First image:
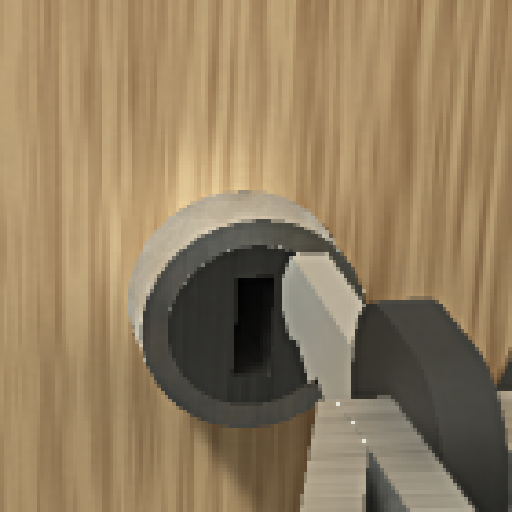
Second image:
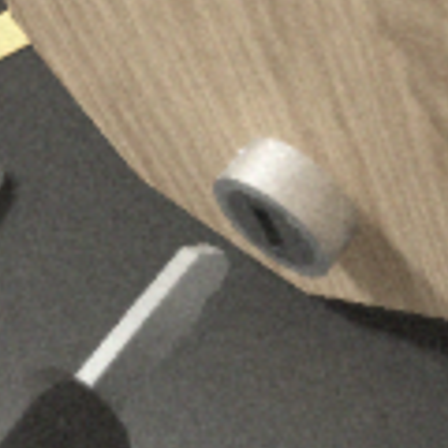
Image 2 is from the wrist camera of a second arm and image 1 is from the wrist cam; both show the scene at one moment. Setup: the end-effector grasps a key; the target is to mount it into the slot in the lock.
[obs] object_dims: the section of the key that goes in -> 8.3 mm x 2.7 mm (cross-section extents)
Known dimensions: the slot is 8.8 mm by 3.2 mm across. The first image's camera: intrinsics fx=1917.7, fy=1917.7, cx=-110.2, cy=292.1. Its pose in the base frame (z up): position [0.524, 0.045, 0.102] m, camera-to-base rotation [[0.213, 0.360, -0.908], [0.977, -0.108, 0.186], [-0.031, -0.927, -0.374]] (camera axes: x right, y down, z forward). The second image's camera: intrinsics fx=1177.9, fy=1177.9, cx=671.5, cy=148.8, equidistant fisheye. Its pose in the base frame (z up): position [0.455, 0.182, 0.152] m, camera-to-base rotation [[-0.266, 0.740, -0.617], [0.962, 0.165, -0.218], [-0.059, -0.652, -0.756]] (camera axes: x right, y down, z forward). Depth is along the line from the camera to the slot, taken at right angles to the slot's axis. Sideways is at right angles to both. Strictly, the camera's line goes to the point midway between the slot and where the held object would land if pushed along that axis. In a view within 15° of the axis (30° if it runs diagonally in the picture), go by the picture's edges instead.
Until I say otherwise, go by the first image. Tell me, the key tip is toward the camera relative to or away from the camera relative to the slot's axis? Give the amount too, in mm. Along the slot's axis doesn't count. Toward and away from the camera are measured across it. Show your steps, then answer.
The first image: tip at [299, 292], slot at [253, 326]
The second image: tip at [218, 254], slot at [270, 229]
Let g be the gap along the axis, d the offset away from the first image's camera, and s the offset to the right in the first image
s ≈ 4.5 mm
In the first image it looks -0.7 mm out along the axis: 0.44 g + 0.9 d - 0.03 s = -0.7
In the second image it looks 6.3 mm out along the axis: 0.94 g + 0.13 d - 0.32 s = 6.3
Solving: g = 8.9 mm, d = -5.0 mm
Answer: 5.0 mm toward
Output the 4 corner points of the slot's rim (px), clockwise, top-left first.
[236, 277], [274, 276], [270, 373], [232, 375]
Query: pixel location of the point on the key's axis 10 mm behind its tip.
[330, 340]
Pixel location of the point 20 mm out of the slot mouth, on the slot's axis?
[310, 432]
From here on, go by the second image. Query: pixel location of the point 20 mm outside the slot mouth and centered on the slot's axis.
[176, 349]
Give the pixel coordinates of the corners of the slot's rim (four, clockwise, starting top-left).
[249, 204], [268, 212], [289, 253], [271, 245]
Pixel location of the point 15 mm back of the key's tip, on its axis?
[141, 347]
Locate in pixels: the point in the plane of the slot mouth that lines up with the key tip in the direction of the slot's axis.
[262, 201]
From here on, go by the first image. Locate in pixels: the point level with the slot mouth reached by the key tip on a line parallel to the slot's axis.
[274, 251]
